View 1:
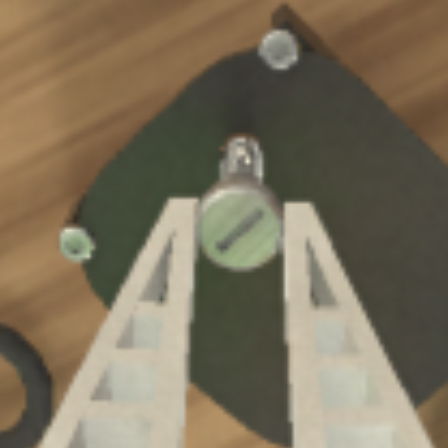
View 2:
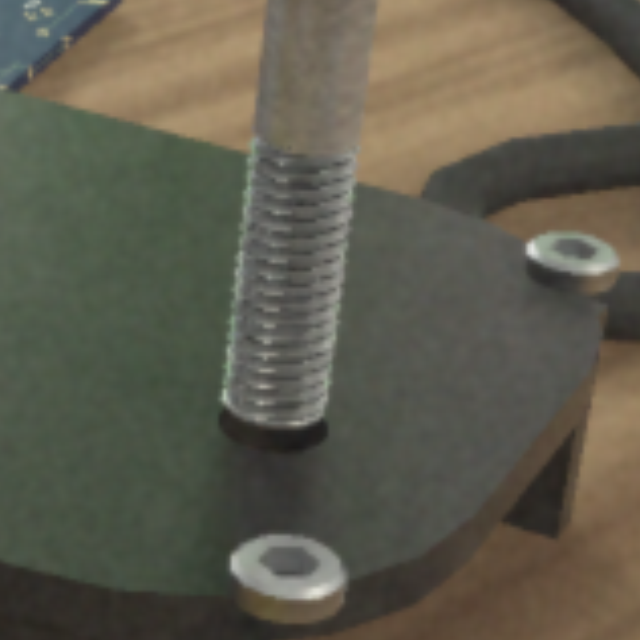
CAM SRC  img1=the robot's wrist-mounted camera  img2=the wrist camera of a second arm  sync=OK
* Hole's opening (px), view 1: [241, 152]
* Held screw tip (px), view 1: [242, 154]
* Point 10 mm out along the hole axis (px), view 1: [241, 172]
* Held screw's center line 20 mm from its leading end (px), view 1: [240, 197]
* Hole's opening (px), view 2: [273, 425]
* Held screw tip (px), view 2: [273, 405]
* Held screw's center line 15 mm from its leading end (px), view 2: [303, 161]
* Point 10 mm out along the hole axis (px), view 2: [291, 266]
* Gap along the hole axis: 1 mm
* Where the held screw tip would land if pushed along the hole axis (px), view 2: [271, 425]
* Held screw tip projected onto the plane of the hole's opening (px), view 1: [242, 151]

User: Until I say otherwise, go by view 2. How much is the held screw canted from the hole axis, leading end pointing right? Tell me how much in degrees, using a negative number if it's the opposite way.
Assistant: 0
